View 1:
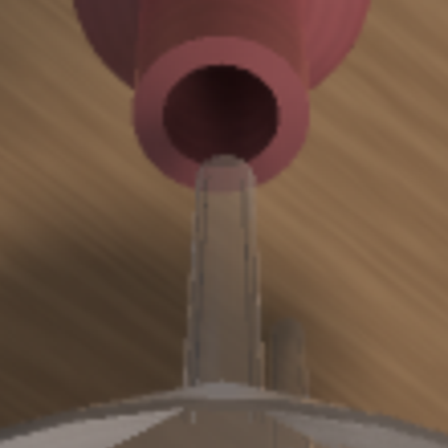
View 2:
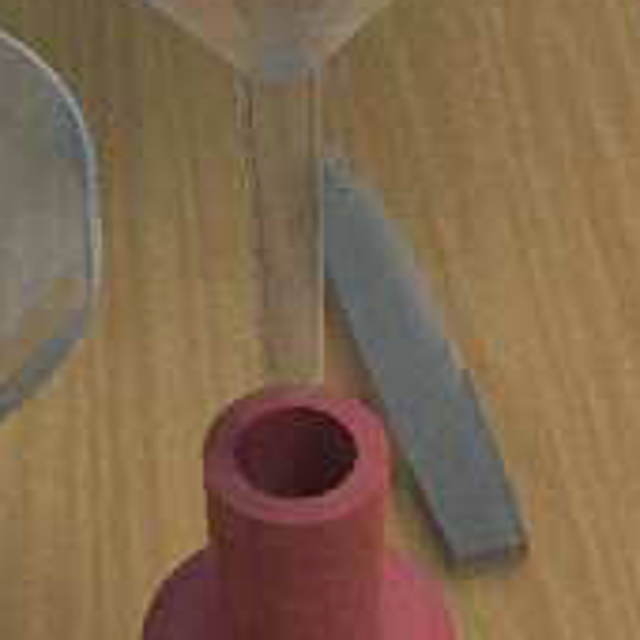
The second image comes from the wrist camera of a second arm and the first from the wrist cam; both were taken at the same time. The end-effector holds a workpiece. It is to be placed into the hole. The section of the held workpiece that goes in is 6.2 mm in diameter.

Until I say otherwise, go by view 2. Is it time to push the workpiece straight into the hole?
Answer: Yes. It's lined up and straight, so slide it straight in.
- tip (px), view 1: (225, 180)
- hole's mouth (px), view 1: (221, 116)
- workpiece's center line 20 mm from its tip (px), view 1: (224, 318)
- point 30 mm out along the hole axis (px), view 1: (219, 307)
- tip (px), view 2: (293, 376)
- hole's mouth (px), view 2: (295, 452)
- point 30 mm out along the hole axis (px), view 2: (292, 172)
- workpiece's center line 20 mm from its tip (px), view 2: (284, 185)
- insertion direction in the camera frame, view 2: [0.02, 0.54, 0.84]
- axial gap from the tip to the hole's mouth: 9.8 mm
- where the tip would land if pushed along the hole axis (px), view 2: (294, 459)
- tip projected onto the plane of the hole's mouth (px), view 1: (225, 123)
